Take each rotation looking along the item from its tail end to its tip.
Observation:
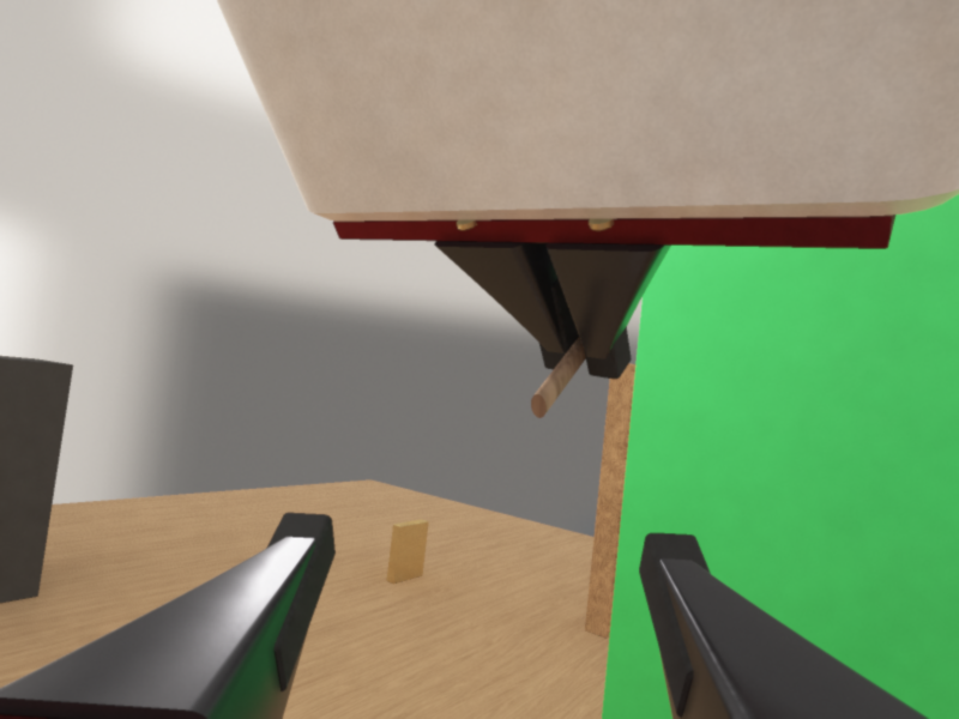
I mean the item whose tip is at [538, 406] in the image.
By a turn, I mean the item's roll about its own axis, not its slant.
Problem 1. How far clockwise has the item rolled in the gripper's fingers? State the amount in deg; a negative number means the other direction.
-16
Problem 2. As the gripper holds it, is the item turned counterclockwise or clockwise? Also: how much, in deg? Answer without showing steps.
16 degrees counterclockwise
